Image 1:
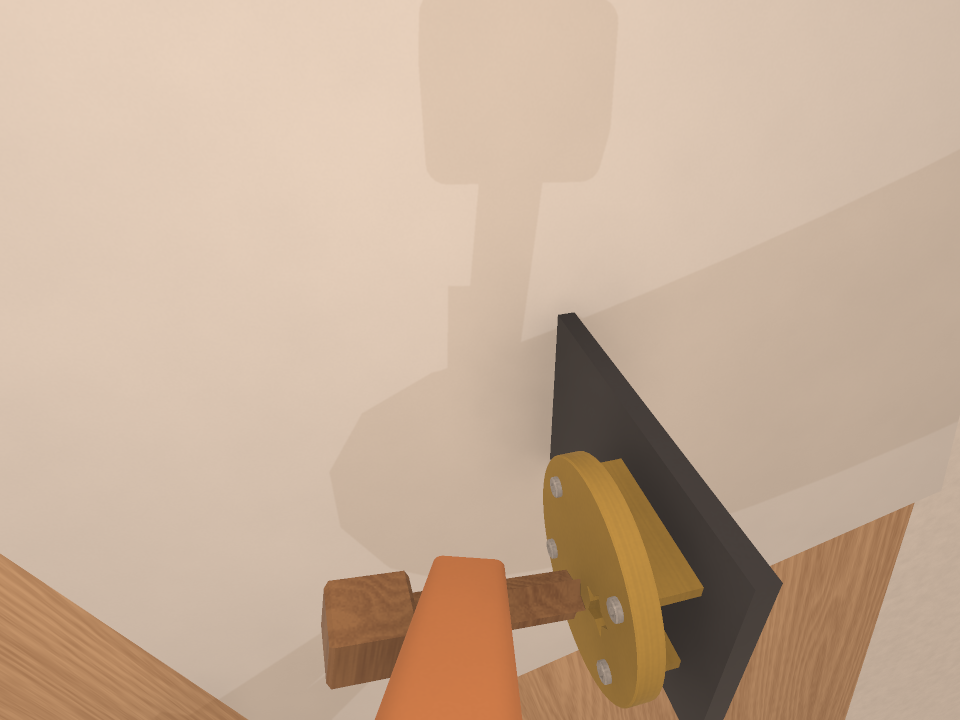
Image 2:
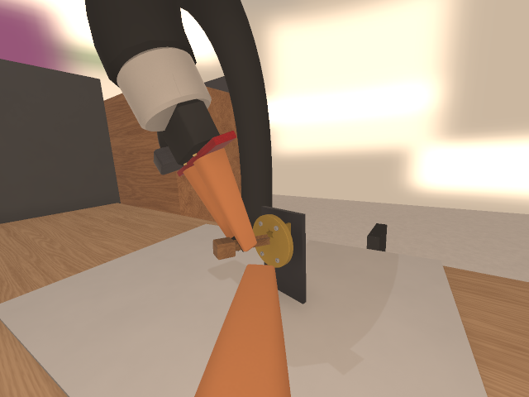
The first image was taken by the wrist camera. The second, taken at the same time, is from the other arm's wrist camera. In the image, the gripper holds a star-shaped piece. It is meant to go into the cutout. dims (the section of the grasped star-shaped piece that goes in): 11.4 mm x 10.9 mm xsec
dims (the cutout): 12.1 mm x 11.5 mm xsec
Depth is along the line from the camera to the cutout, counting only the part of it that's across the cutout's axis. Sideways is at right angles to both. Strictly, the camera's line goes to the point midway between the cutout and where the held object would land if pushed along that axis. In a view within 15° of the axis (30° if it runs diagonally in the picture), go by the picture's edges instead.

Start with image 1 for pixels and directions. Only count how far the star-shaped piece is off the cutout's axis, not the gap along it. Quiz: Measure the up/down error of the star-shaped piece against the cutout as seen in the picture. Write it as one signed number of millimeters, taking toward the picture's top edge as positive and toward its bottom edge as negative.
+4.8 mm
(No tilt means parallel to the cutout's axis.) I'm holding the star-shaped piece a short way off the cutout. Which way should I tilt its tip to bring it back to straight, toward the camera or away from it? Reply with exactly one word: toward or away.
toward
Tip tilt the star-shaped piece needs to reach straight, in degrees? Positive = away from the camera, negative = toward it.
-12.2°
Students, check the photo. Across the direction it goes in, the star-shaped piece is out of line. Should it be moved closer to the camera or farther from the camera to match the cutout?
Closer
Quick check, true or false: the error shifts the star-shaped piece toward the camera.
False
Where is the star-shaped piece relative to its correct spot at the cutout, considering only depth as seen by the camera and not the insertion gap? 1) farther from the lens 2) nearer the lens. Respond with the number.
1
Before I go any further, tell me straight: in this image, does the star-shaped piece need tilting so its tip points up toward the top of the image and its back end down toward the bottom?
Yes
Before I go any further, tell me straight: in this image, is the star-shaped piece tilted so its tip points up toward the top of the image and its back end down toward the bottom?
No
